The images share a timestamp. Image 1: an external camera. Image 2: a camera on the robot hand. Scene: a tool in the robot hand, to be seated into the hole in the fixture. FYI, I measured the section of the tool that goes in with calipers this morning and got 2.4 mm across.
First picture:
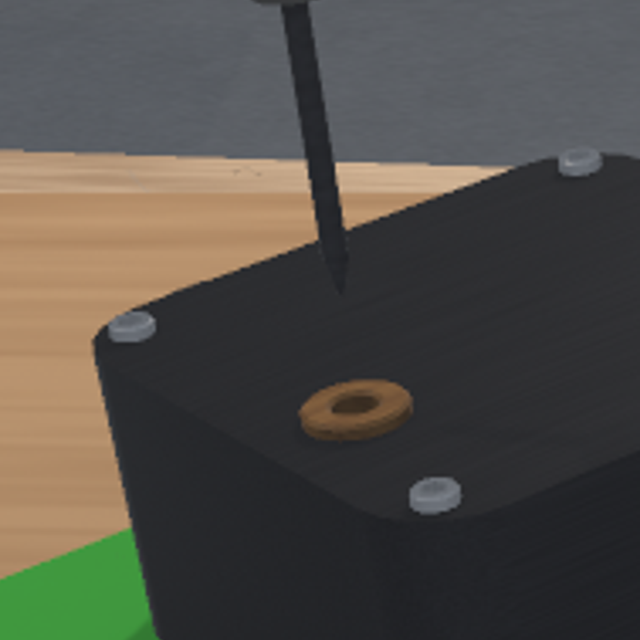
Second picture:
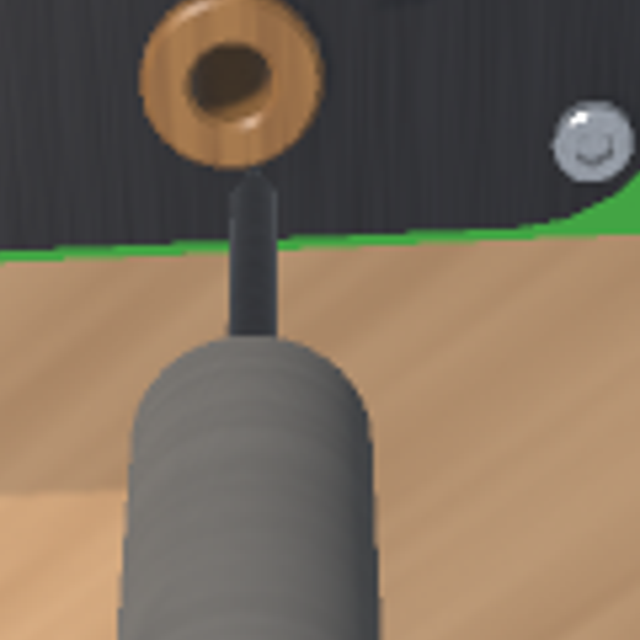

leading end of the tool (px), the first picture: (341, 296)
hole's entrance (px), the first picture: (354, 402)
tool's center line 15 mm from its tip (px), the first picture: (315, 134)
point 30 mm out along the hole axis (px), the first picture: (298, 89)
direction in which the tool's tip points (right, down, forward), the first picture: [0.08, 0.86, 0.50]
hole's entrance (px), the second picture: (232, 86)
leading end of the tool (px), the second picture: (254, 170)
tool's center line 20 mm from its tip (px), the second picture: (252, 346)
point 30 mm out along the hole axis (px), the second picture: (251, 356)
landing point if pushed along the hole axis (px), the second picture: (247, 82)
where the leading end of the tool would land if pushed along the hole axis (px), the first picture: (361, 404)
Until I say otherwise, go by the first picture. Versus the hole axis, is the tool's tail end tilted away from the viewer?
yes
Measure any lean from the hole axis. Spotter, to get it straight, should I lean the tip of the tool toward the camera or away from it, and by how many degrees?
Away from the camera, 3°
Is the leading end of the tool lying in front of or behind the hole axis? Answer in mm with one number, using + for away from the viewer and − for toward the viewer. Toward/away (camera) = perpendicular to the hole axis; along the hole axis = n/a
-0.7
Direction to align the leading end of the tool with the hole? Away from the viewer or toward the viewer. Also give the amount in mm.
0.7 mm away
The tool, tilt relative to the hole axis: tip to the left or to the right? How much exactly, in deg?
1° left
